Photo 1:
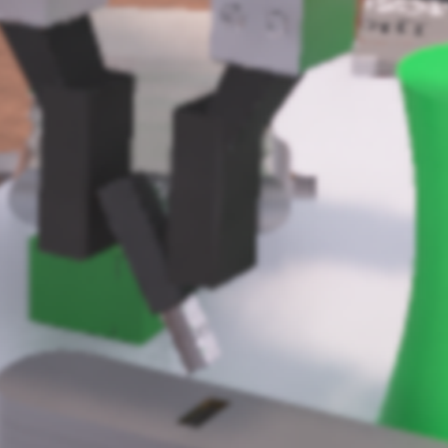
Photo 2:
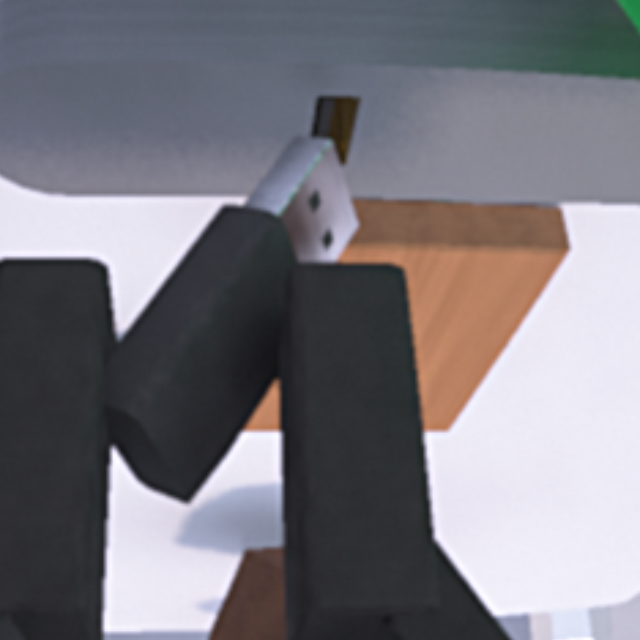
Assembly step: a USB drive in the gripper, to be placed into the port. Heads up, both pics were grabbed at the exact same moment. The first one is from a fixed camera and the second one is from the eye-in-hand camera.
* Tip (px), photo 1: (204, 364)
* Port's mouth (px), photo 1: (203, 412)
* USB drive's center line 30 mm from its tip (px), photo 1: (134, 210)
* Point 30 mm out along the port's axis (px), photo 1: (207, 256)
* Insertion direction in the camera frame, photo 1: [-0.08, 0.94, 0.32]
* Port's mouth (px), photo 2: (332, 132)
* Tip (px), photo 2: (328, 180)
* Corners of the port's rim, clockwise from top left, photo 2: (316, 95), (361, 96), (346, 165), (305, 164)
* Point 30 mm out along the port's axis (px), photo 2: (354, 380)
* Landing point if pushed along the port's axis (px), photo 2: (322, 120)
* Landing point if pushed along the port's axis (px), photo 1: (203, 406)
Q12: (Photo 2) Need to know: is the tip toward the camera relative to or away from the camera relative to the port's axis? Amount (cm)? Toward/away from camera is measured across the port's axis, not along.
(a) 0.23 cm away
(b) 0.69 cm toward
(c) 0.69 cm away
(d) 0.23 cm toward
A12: d
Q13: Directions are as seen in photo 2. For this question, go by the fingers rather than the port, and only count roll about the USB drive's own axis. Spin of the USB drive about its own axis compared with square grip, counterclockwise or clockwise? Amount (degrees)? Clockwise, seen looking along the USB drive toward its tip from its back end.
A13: Counterclockwise, 23.2°
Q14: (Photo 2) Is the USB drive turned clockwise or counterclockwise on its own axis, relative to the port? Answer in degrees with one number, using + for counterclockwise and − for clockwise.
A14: 24.1
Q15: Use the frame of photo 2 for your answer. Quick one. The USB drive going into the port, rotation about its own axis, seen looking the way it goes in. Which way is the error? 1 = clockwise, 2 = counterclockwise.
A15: 2
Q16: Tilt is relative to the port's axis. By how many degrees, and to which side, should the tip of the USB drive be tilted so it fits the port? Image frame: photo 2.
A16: 30.5° to the left
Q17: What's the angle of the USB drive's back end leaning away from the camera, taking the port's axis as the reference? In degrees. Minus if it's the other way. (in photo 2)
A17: -9.5
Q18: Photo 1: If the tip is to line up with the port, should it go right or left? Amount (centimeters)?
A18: Right, 0.01 cm
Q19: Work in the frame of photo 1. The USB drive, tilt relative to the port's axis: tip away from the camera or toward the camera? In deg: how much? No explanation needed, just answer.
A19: Toward, 19.7°
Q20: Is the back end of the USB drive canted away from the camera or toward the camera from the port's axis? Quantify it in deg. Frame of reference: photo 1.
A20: Away, 19.7°
